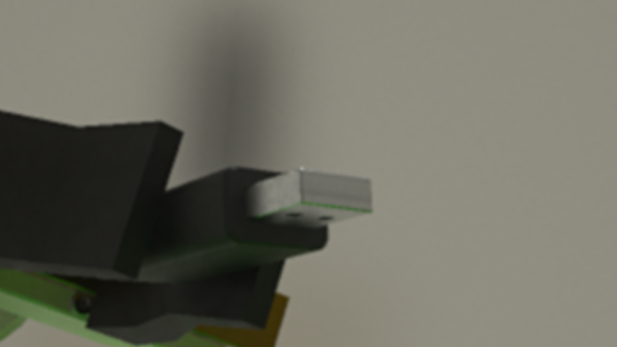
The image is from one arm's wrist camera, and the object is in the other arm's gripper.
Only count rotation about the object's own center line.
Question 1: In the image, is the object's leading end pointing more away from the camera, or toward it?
Toward
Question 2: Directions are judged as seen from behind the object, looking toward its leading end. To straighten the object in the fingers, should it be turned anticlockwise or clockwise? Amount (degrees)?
16.2° anticlockwise
